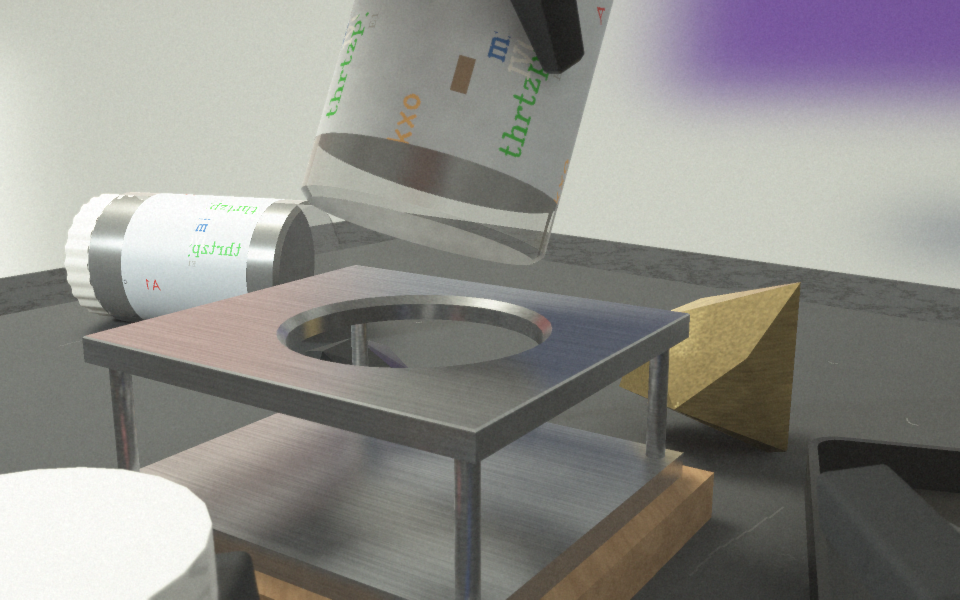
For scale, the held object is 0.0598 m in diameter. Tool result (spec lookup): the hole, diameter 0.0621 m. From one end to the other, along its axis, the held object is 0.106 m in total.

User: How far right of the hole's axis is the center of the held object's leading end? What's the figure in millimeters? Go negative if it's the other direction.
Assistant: 1.7

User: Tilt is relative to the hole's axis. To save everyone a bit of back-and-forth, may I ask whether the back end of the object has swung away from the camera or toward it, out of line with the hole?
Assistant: Away

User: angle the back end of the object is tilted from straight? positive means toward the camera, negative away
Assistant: -17°

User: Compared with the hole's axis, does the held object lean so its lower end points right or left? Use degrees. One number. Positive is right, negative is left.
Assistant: -16

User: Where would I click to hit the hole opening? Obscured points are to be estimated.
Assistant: (415, 326)

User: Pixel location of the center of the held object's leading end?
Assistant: (420, 232)

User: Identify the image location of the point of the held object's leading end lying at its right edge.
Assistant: (533, 263)

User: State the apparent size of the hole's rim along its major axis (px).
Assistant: 257 px

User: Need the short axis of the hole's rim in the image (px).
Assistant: 68 px

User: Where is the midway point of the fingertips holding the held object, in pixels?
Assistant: (486, 65)

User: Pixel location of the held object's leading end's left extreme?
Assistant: (307, 201)

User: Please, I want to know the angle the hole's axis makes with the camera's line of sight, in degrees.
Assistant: 75°

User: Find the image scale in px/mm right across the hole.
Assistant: 4.1

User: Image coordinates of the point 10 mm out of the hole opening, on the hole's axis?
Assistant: (414, 286)

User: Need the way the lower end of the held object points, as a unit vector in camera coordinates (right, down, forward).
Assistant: [-0.26, 0.96, -0.07]

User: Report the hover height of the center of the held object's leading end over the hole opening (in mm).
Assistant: 22.7 mm

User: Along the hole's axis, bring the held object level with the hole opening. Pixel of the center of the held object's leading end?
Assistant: (422, 324)

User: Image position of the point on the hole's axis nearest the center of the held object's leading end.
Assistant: (413, 233)

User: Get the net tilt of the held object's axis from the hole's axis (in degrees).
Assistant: 23°
